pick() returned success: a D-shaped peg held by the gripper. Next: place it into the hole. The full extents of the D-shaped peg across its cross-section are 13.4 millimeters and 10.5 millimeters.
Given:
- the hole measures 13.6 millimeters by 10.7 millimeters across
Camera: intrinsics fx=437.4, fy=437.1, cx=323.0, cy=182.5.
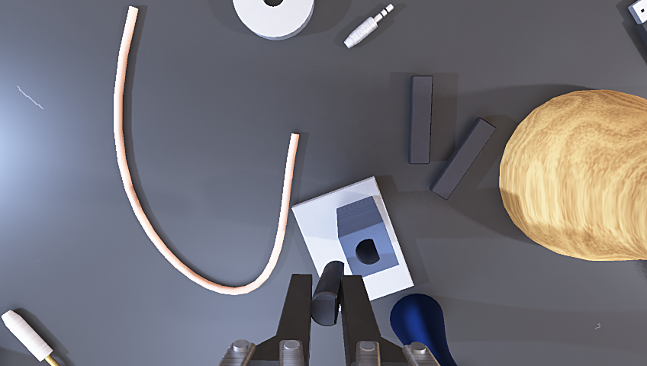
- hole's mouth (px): (369, 251)
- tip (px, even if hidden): (336, 273)
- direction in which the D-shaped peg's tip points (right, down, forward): [0.10, -0.05, 0.99]
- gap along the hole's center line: 4.8 mm
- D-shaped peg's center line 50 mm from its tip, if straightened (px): (338, 324)
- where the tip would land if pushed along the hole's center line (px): (336, 269)

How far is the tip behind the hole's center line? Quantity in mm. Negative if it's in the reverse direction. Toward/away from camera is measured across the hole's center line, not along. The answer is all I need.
7.2

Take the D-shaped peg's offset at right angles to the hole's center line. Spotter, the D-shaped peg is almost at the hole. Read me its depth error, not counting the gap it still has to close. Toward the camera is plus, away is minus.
-7.2 mm

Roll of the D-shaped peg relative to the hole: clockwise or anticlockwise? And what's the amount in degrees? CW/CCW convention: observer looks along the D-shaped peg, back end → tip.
clockwise, 22 degrees

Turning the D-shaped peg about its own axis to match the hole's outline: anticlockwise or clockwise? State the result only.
anticlockwise

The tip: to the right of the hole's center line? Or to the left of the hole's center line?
left

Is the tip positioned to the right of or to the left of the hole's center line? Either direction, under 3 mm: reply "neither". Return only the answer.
left

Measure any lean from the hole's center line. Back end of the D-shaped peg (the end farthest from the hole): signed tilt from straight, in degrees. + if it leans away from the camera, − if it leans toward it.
-9°

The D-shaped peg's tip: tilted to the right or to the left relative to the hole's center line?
right

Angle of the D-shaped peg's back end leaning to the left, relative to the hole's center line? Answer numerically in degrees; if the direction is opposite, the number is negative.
4
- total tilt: 9 degrees
